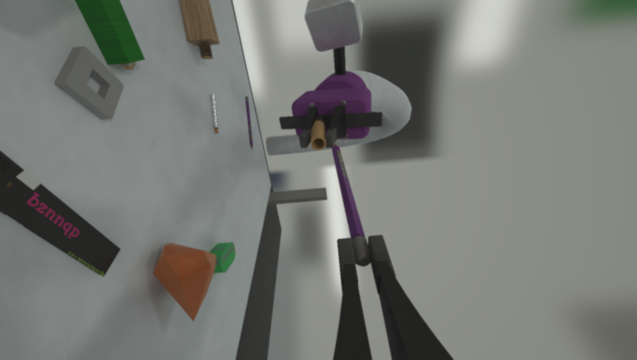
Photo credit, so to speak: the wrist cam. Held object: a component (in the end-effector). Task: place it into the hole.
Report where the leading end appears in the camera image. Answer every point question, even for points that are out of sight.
(334, 143)

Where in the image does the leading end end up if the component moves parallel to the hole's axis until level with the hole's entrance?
(333, 142)

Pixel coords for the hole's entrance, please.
(318, 143)

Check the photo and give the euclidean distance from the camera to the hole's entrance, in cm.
21.0 cm

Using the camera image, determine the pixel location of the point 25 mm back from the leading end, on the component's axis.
(337, 155)

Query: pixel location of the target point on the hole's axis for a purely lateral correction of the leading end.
(318, 144)

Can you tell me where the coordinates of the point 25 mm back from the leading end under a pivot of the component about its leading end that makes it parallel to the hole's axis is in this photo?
(336, 155)

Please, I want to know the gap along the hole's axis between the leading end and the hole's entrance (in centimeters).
0.20

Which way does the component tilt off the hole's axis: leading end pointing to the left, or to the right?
Left
